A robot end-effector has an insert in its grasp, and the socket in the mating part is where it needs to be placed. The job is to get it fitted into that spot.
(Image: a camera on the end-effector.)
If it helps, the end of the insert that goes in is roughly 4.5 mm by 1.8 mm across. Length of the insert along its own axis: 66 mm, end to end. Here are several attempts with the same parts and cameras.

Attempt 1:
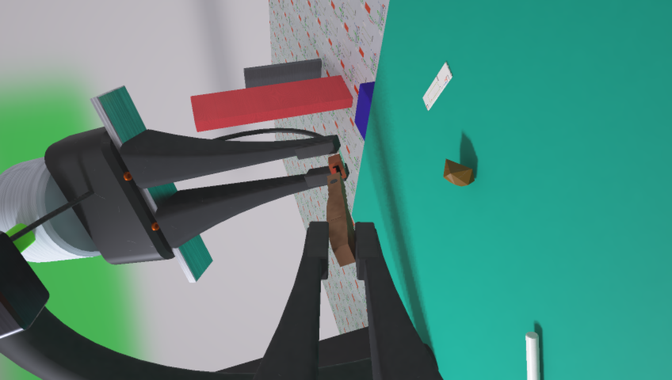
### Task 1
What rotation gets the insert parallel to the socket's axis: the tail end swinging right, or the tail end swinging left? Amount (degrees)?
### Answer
0°
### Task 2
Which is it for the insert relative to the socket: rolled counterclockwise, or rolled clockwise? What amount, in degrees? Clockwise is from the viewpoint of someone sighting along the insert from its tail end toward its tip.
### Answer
Counterclockwise, 1°
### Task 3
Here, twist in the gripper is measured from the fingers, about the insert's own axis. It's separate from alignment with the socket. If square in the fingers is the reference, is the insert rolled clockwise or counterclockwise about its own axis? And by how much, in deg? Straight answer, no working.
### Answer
Counterclockwise, 22°
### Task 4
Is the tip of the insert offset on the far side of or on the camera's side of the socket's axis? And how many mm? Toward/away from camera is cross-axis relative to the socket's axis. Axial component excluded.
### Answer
Far side, 0.4 mm
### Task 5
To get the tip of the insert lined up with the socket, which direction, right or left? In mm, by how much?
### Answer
Right, 1.1 mm
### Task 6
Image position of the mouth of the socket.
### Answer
(337, 171)
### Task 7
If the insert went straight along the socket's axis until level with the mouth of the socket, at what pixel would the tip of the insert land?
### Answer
(335, 172)

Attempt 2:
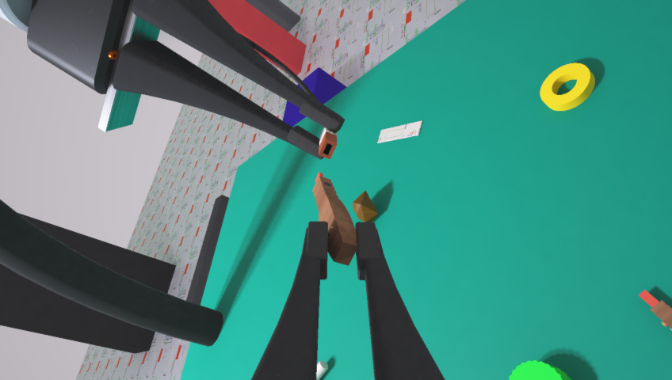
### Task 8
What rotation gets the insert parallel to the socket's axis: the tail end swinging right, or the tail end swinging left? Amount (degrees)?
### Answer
Left, 9°
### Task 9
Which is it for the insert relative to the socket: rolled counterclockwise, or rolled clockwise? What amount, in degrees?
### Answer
0°
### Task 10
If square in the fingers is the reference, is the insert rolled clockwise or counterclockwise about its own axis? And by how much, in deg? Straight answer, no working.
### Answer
Clockwise, 22°
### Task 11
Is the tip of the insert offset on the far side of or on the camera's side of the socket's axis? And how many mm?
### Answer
Far side, 10.9 mm
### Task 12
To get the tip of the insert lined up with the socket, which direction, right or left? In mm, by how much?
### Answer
Right, 3.6 mm
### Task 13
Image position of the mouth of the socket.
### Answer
(327, 149)
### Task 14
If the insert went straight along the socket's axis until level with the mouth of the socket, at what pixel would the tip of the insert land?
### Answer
(319, 169)

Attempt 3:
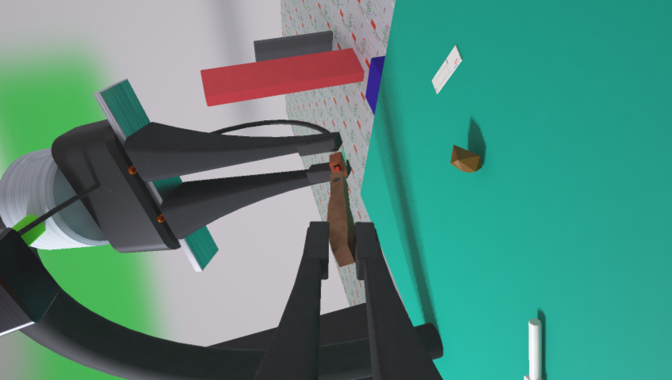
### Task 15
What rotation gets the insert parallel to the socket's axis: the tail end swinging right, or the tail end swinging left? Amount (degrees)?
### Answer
0°
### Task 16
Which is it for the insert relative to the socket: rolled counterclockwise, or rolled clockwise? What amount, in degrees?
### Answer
0°
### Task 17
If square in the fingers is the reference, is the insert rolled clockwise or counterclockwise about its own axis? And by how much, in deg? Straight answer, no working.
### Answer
Counterclockwise, 21°
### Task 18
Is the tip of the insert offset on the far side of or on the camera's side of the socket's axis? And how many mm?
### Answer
Far side, 0.1 mm
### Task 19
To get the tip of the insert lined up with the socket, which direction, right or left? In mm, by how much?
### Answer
0.0 mm
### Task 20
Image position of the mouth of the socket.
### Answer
(338, 170)
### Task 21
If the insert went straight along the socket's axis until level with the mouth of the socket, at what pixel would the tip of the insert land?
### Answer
(338, 170)
